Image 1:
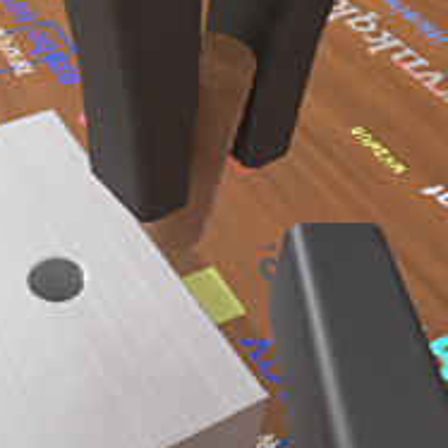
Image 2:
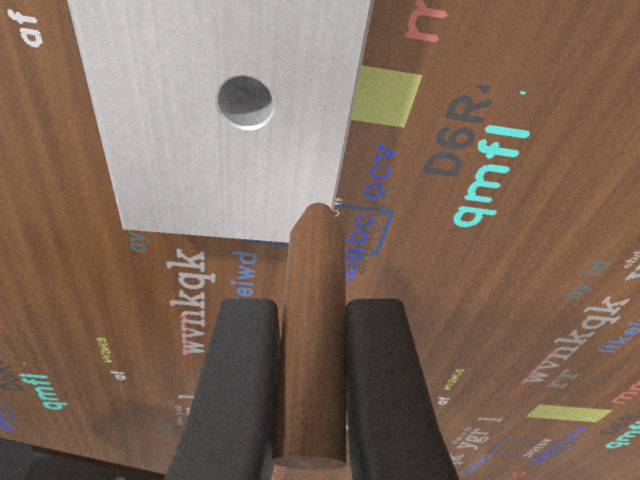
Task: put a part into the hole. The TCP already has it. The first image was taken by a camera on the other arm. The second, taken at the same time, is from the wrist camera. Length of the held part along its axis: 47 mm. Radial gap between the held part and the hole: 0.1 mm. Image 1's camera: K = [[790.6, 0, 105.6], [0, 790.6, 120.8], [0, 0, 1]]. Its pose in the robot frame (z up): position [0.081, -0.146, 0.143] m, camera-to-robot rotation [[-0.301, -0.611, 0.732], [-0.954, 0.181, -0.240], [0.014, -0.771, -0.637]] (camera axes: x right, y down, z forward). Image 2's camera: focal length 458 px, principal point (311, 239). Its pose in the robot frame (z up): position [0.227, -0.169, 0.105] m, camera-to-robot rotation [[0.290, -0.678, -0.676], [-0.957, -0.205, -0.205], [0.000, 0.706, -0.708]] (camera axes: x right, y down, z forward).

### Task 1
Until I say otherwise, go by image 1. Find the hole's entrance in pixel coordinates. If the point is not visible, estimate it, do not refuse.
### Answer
(57, 278)
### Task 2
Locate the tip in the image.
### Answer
(169, 242)
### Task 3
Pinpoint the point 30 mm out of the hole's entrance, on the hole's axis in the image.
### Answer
(53, 166)
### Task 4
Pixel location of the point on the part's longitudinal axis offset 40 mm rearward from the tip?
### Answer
(208, 92)
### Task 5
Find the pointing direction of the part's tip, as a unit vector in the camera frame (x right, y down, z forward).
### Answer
[-0.08, 0.65, 0.75]
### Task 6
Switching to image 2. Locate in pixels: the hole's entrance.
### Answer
(245, 103)
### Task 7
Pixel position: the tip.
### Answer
(318, 210)
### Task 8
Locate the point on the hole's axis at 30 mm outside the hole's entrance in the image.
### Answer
(225, 198)
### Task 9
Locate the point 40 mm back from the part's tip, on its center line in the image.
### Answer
(310, 415)
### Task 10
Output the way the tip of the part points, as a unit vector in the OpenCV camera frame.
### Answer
[0.04, -0.82, 0.58]
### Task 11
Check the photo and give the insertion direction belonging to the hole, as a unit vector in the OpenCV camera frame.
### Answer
[0.00, -0.71, 0.71]
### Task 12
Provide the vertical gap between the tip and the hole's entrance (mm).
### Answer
15.4 mm
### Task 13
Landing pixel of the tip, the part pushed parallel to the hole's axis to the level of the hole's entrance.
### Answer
(318, 165)
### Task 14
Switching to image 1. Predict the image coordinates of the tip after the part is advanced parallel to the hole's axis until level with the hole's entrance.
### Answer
(164, 296)
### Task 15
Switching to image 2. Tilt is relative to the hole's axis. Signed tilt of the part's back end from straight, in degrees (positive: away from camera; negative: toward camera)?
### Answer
+10°
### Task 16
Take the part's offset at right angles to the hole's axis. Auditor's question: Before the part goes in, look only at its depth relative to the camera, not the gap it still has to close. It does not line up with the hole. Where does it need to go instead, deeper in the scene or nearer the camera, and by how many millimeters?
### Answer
Nearer the camera, 13.5 mm
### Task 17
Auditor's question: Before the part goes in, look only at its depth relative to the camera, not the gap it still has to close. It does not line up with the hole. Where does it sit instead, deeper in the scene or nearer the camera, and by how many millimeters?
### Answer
Deeper in the scene, 13.5 mm
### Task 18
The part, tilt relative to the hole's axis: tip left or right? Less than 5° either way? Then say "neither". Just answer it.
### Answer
neither
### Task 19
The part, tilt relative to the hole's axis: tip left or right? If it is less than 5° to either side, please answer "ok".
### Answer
ok
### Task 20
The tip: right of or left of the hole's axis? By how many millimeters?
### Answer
right, 16.5 mm
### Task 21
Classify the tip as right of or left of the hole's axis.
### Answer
right
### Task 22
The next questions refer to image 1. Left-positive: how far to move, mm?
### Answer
21.0 mm
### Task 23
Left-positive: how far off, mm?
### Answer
-21.0 mm
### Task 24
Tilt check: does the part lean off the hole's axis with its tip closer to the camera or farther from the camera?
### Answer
farther
